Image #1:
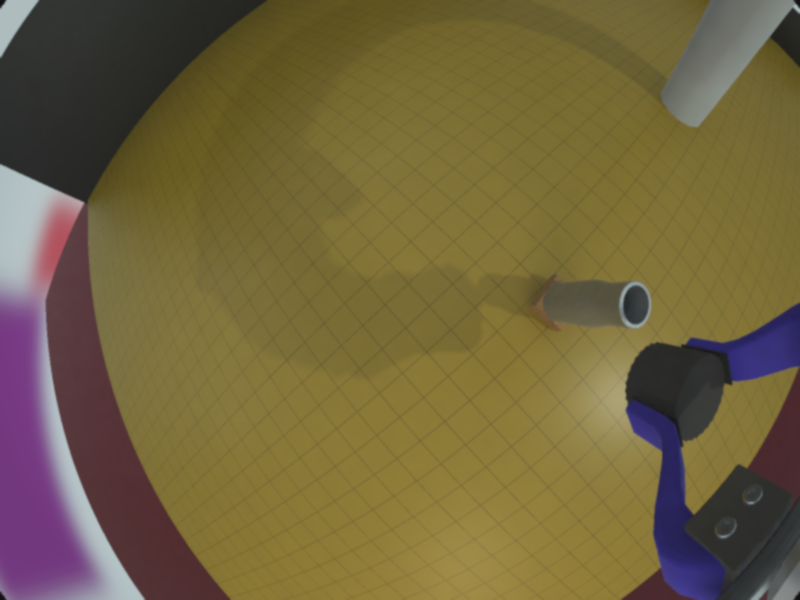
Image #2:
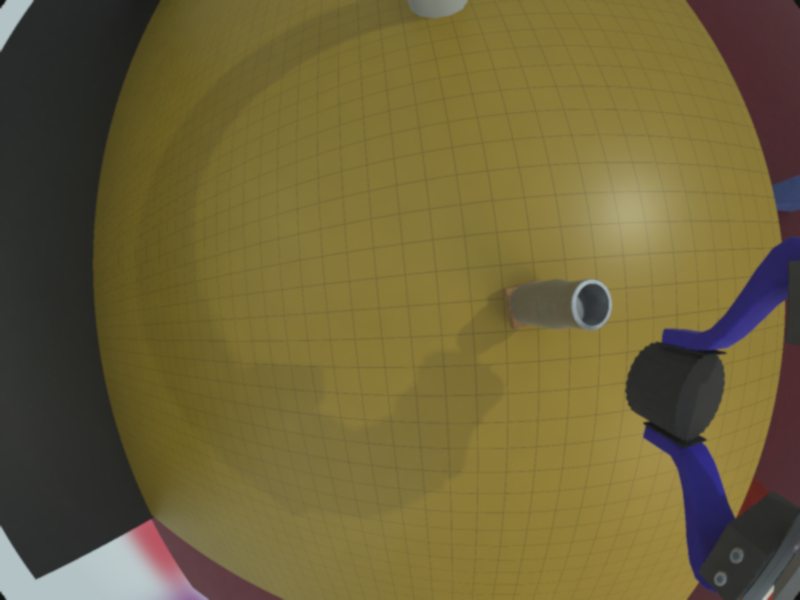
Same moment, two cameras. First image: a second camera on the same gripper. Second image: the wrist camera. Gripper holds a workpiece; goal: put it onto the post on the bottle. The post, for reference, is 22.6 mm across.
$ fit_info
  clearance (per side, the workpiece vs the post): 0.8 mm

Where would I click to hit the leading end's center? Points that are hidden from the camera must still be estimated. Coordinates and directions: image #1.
[651, 379]
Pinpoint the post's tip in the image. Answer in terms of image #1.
[636, 304]
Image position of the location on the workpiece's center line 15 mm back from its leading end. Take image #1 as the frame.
[677, 389]
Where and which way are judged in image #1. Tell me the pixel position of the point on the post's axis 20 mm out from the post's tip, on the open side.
[665, 305]
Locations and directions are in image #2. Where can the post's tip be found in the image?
[593, 304]
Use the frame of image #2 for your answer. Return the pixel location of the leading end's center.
[652, 379]
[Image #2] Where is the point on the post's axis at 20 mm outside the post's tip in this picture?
[620, 304]
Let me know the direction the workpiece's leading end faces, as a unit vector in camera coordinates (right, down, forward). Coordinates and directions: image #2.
[0.04, -0.03, 1.00]
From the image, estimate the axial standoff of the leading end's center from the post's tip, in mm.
28.0
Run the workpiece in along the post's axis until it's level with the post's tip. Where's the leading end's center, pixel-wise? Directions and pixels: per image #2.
[613, 366]
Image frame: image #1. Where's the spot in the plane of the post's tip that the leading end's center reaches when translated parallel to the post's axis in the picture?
[611, 366]
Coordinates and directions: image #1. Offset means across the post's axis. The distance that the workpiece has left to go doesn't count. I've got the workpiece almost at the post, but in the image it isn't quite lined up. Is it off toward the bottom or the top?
bottom
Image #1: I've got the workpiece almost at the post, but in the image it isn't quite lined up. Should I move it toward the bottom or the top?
top
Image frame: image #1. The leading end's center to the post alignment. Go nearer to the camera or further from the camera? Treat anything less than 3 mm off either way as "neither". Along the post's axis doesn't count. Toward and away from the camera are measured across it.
further
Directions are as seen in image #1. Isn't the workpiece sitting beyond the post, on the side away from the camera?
No
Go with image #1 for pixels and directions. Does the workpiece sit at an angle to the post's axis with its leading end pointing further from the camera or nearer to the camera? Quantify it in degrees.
1.5 deg further
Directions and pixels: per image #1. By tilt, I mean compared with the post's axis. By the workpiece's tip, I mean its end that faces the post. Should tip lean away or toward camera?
toward
